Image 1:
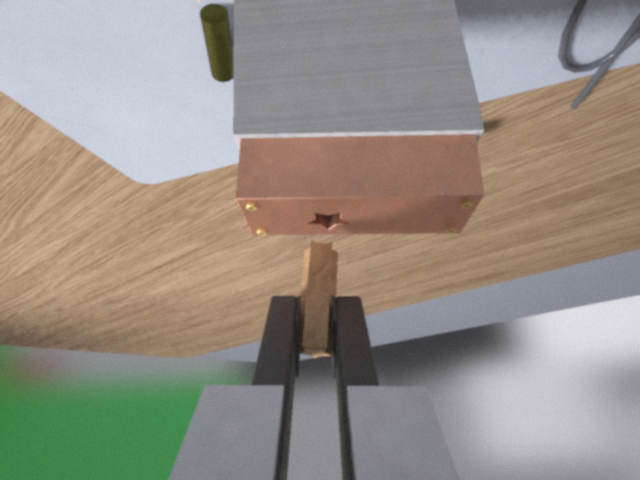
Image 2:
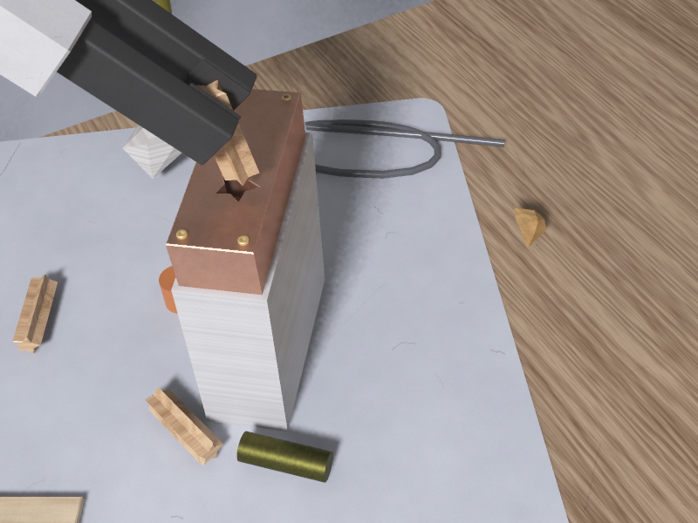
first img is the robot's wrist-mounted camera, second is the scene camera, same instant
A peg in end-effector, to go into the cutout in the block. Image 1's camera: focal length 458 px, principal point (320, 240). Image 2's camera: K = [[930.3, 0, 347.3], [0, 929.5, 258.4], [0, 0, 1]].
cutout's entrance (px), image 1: (328, 220)
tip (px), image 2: (242, 173)
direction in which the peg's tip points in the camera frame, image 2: [0.20, 0.59, 0.78]
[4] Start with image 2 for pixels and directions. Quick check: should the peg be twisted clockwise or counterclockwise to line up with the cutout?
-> counterclockwise
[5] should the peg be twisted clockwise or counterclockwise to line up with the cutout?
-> counterclockwise
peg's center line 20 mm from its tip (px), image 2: (227, 140)
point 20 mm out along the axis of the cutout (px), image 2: (229, 151)
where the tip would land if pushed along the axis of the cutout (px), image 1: (321, 225)
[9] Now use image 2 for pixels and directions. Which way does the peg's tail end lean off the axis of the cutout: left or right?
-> left
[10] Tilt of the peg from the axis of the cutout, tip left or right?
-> right
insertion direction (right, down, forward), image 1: [0.01, -0.93, 0.38]
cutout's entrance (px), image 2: (236, 184)
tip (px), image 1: (321, 247)
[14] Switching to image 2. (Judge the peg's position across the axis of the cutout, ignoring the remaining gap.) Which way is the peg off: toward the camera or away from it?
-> Toward the camera, 4 mm.
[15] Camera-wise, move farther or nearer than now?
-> Farther
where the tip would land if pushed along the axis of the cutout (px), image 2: (246, 190)
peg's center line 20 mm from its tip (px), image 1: (318, 290)
